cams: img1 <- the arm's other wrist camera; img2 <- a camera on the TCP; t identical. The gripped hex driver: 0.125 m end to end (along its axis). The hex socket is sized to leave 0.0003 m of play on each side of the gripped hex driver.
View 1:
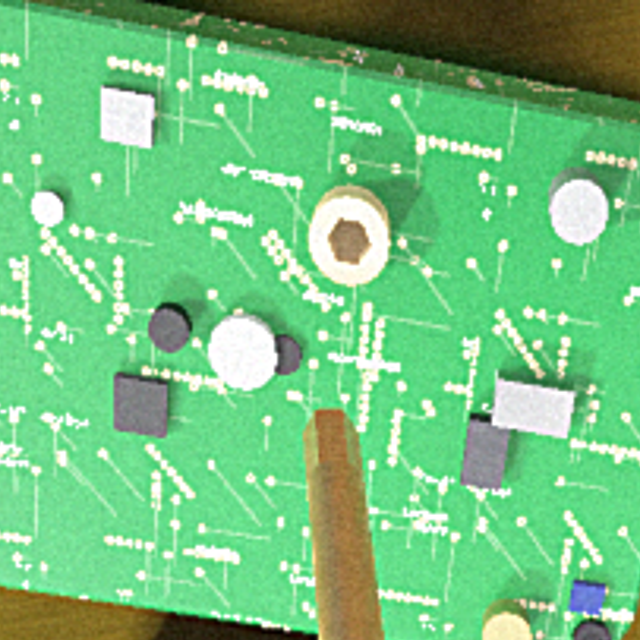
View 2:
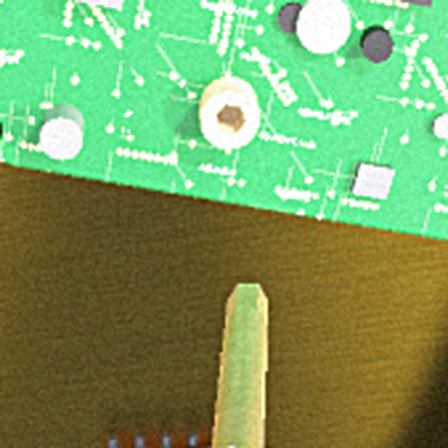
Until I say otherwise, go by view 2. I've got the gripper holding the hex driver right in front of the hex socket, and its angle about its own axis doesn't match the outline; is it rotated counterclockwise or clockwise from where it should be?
It's rotated 11° counterclockwise from where it should be.

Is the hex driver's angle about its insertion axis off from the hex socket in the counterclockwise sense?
Yes.

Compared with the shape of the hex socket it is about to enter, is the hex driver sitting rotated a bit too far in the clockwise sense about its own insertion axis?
No

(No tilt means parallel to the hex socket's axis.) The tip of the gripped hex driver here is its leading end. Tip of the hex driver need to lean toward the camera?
Yes

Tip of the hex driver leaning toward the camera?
No

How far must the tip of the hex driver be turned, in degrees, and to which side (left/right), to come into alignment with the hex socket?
4 degrees, left

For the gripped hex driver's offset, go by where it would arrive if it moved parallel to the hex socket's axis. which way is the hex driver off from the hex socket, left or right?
left
